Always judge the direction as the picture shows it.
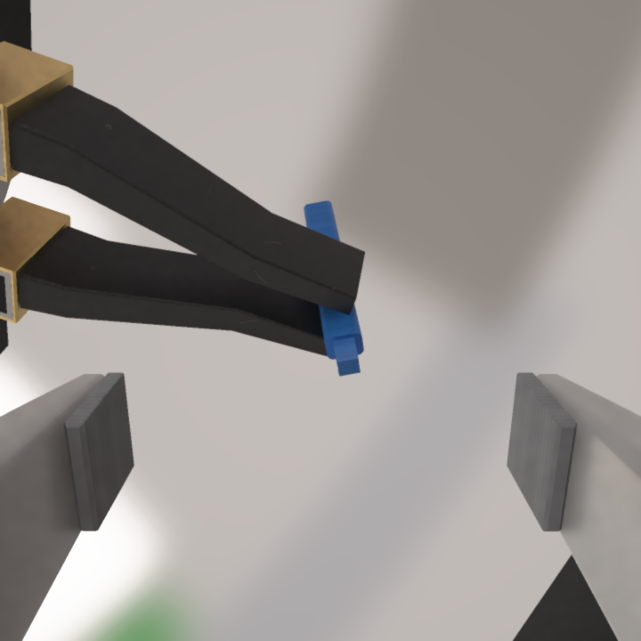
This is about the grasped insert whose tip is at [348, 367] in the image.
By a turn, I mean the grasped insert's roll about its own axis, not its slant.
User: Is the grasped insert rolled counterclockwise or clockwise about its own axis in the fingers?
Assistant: counterclockwise

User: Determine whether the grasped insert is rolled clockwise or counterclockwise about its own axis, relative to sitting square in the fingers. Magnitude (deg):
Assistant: 25 degrees counterclockwise
